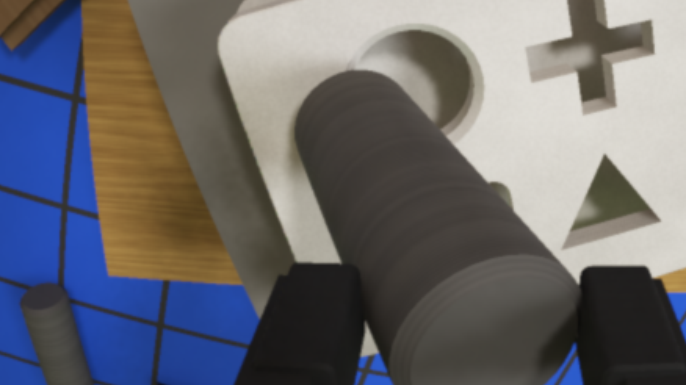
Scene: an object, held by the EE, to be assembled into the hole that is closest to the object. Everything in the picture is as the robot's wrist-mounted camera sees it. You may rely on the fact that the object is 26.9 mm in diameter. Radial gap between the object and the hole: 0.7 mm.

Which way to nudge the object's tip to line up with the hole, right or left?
right

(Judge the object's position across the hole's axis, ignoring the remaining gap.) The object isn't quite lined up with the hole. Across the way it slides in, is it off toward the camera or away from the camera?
away

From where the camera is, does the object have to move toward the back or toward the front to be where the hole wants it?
front

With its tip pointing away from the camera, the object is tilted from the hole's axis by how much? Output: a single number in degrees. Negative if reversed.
-2

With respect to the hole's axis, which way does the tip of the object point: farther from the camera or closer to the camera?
closer

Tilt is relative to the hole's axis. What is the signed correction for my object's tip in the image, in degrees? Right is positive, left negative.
12°

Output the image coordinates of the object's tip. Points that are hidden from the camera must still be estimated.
(353, 125)

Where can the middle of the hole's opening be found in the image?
(413, 93)

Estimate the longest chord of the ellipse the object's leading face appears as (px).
103

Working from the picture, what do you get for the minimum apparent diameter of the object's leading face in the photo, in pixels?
93

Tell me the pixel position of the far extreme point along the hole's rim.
(420, 150)

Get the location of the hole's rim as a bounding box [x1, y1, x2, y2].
[350, 32, 475, 150]

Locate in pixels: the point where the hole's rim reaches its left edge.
(350, 102)

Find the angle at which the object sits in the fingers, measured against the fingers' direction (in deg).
23

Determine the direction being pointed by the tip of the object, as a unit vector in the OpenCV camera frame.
[-0.38, -0.44, 0.82]

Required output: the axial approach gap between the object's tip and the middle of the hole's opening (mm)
3.6

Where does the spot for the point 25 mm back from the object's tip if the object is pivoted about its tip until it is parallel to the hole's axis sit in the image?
(354, 177)

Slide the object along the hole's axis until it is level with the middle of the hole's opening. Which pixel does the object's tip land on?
(353, 119)
